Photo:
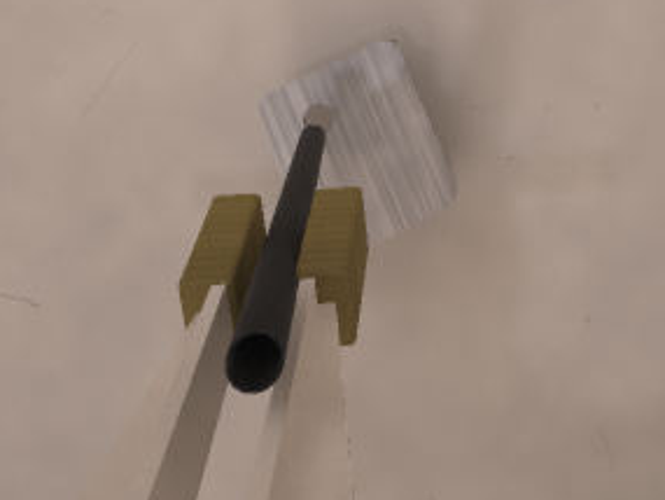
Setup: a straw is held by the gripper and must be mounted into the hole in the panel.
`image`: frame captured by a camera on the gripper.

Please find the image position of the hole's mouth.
(318, 119)

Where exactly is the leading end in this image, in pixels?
(312, 137)

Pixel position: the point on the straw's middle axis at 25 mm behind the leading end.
(307, 156)

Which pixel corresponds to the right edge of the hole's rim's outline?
(333, 119)

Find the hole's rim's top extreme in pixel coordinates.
(319, 103)

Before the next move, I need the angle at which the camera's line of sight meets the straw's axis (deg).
10.9

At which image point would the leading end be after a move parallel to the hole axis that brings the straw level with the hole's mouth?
(319, 131)

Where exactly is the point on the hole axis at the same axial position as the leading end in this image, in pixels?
(311, 124)

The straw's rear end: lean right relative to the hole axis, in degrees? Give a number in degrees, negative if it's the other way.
8.4

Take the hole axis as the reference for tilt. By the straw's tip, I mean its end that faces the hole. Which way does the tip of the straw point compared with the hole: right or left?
Left

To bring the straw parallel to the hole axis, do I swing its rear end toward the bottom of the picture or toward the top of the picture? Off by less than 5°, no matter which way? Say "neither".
neither

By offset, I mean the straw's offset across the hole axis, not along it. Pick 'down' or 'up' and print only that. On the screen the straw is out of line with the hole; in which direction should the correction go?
up

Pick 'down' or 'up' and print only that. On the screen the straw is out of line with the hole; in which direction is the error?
down
